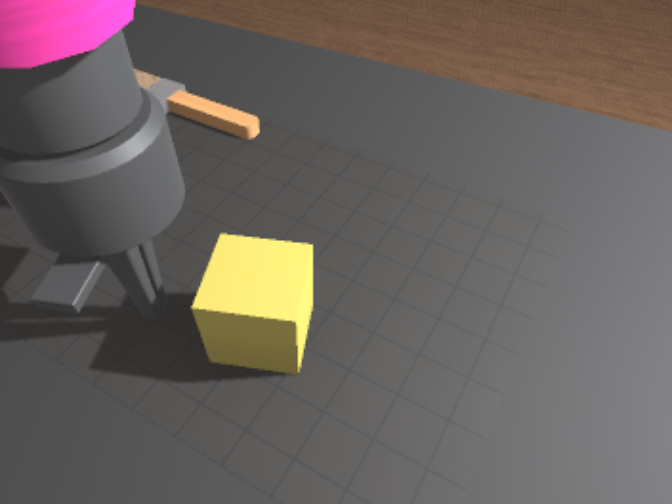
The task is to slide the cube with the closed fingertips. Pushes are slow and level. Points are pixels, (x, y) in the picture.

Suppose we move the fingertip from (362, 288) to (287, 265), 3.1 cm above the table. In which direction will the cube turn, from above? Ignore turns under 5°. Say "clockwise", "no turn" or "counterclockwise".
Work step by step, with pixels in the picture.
In the picture, it goes mostly left.
The center of mass is at (260, 305). Projected to the push's height, it's at (259, 300).
The push's line passes above the center of mass.
Pushing left, above the center of mass, turns it counterclockwise.
Answer: counterclockwise
